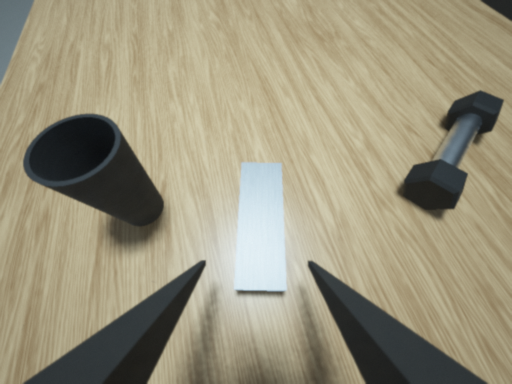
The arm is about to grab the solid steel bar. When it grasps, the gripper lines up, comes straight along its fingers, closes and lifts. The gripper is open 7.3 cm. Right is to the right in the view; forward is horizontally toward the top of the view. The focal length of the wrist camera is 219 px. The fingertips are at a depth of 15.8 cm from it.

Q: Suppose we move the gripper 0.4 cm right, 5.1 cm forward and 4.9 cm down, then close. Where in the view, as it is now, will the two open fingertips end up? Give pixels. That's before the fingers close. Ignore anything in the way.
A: (225, 218) and (296, 219)

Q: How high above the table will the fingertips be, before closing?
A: 0.9 cm

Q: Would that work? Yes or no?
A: Yes
